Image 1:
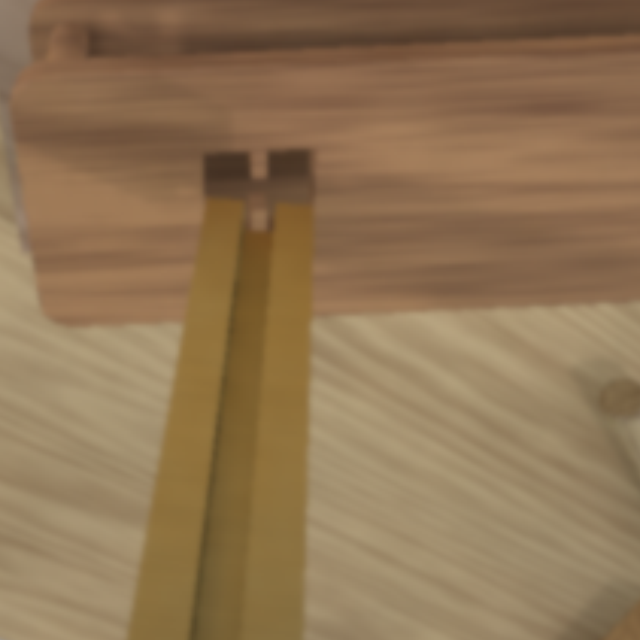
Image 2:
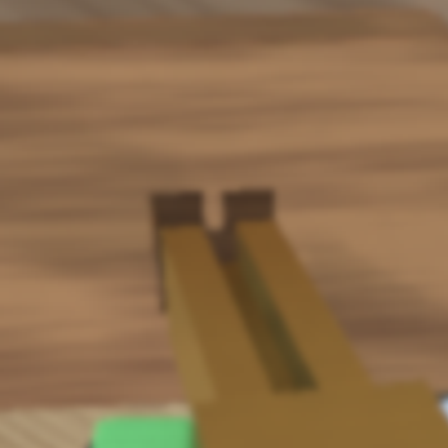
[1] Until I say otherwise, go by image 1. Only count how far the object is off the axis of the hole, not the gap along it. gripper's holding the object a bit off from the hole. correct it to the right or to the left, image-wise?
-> to the right
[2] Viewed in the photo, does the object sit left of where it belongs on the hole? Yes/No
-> Yes
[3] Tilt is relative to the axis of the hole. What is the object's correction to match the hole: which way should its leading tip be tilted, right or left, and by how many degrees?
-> Left, 9 degrees
